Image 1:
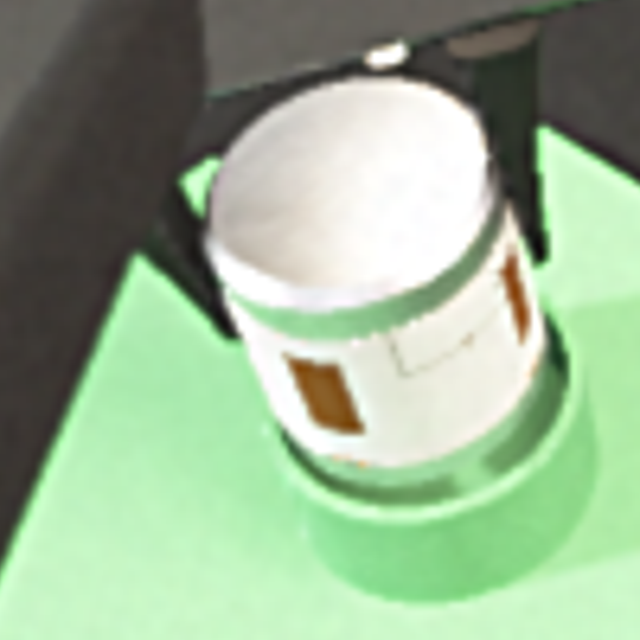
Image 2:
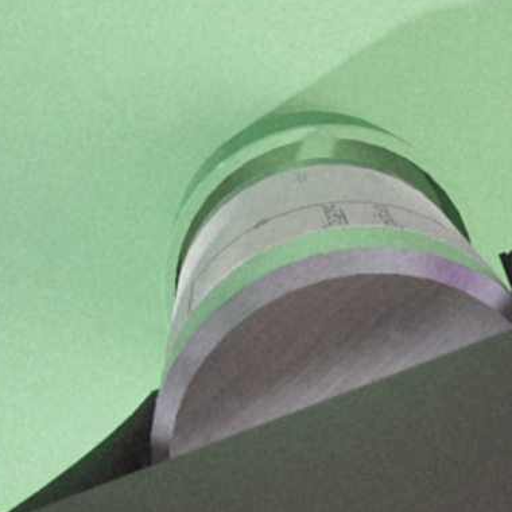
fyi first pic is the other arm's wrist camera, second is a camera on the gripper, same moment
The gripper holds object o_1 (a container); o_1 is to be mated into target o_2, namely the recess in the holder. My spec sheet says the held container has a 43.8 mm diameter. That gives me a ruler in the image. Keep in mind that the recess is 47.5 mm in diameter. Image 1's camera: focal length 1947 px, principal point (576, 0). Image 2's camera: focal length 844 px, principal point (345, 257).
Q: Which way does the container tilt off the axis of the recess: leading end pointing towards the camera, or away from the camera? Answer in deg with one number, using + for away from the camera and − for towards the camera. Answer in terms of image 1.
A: 2

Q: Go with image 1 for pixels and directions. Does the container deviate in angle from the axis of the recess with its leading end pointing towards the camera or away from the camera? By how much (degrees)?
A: away, 2°

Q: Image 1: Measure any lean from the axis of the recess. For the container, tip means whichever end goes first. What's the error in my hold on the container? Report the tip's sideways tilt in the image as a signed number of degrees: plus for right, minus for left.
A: 2°

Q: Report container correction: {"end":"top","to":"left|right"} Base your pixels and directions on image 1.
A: {"end":"top","to":"right"}

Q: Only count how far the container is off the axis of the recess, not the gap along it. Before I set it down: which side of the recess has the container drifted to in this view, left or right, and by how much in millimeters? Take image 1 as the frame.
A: Left, 1 millimeter

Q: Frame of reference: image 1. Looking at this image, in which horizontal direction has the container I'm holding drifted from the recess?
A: To the left.
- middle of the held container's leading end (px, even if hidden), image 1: (413, 373)
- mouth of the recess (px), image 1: (423, 383)
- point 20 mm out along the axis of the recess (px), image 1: (400, 300)
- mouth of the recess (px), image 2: (328, 289)
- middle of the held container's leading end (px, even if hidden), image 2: (323, 295)
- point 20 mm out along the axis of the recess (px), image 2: (346, 332)
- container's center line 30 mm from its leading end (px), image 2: (347, 382)
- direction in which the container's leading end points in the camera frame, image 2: [-0.12, -0.31, 0.94]
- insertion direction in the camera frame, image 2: [-0.14, -0.25, 0.96]
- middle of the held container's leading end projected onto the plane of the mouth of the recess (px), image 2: (321, 290)
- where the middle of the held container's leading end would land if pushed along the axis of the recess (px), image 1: (416, 383)
